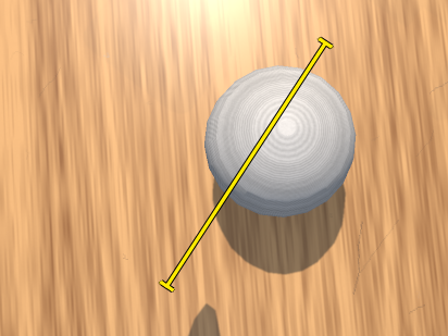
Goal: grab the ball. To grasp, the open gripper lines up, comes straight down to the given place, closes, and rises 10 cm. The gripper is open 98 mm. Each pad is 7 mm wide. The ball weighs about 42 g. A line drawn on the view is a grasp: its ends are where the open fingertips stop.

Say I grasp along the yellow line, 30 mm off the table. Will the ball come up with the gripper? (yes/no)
yes
